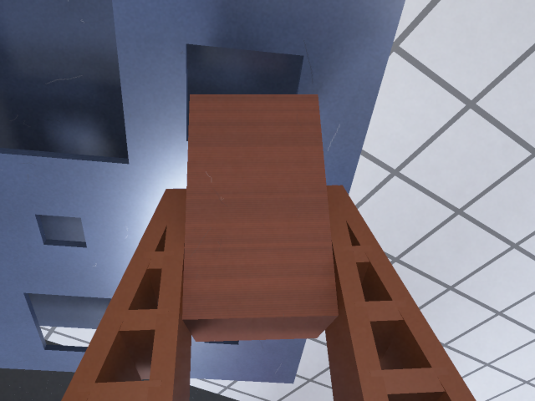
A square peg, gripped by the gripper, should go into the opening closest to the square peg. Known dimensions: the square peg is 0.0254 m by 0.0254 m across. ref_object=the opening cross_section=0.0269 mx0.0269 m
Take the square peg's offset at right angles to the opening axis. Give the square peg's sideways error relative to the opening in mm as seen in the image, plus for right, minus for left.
+3.1 mm
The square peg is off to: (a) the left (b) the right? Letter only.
b
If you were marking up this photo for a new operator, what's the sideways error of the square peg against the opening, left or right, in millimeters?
Right, 3.1 mm
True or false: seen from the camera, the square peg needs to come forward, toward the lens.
False
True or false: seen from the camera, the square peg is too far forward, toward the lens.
True
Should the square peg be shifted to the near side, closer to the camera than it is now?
No
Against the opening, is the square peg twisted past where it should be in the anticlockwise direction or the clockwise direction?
anticlockwise
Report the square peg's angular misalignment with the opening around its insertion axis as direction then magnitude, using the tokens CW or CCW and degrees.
CCW 3.9
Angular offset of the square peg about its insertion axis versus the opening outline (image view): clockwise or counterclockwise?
counterclockwise
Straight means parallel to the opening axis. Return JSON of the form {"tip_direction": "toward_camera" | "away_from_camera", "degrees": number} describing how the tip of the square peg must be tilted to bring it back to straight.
{"tip_direction": "away_from_camera", "degrees": 23.8}
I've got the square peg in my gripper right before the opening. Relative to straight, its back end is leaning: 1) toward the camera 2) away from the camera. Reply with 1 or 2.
2
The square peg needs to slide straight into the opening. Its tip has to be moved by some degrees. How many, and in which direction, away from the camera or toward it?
23.8 degrees, away from the camera.
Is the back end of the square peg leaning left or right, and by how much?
Right, 3.9°
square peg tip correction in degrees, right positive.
3.9
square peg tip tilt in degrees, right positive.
-3.9
